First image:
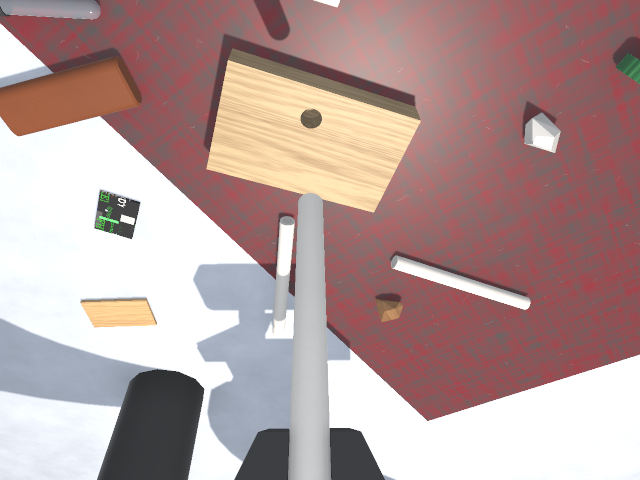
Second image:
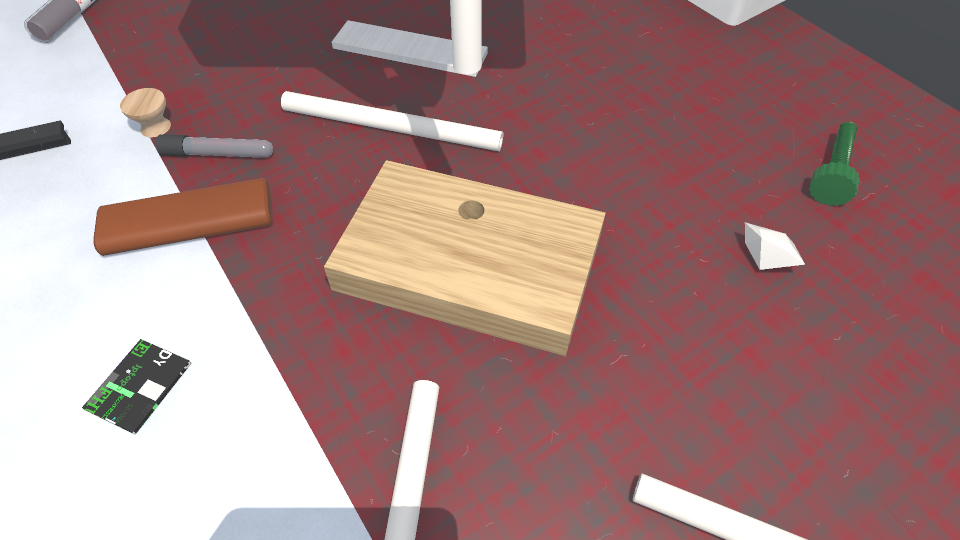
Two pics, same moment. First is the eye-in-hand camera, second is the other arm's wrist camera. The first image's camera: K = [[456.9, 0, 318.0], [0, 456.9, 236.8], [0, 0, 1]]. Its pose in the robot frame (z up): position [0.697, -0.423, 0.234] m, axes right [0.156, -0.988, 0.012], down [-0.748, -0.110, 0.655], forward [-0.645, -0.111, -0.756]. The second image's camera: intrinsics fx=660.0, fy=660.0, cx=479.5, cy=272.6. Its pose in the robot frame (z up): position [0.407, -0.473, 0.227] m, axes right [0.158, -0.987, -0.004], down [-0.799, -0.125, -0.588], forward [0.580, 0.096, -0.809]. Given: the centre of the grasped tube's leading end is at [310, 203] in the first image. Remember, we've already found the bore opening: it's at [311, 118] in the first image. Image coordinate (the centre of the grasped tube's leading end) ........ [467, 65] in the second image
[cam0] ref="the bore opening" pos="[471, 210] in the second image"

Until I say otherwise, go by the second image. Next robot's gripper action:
It's lined up and straight, so guide it straight in.
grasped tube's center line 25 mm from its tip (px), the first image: [310, 245]
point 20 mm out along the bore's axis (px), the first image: [311, 137]
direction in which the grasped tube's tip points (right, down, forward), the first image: [-0.01, -0.65, 0.76]
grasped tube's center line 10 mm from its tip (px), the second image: [466, 39]
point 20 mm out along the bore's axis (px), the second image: [470, 176]
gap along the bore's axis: 72.8 mm
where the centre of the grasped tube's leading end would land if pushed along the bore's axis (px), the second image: [470, 209]
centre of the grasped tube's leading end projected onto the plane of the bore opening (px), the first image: [310, 118]
